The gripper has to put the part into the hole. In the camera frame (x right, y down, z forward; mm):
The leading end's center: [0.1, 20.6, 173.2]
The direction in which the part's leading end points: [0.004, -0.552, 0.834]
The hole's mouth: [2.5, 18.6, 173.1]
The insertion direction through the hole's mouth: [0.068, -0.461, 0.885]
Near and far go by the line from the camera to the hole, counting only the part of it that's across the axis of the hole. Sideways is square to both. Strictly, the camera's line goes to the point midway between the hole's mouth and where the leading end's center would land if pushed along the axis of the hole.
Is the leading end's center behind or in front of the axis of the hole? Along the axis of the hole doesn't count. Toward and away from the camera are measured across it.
Behind

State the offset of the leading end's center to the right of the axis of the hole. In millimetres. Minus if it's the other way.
-2.1

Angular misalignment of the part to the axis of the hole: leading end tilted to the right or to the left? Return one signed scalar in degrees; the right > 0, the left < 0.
-4

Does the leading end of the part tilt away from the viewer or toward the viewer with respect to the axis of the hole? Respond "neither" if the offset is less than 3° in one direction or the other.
Toward
